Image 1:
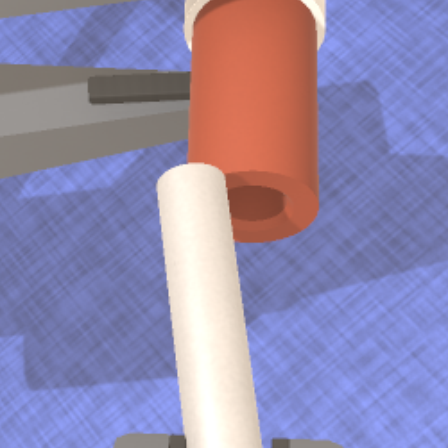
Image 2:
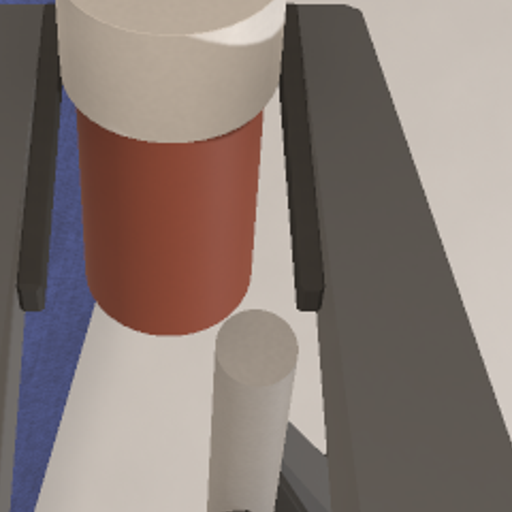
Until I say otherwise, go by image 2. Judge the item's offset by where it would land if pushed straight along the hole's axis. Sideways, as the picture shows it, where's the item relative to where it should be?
Too far right

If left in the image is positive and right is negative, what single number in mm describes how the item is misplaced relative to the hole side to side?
-11.8 mm

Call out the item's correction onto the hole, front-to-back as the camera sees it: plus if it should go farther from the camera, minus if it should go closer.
+9.5 mm

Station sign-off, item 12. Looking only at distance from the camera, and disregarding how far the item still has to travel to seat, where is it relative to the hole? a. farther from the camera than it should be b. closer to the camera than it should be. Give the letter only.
b

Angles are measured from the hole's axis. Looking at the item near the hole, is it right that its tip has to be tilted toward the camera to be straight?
No

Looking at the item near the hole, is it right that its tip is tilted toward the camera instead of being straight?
Yes
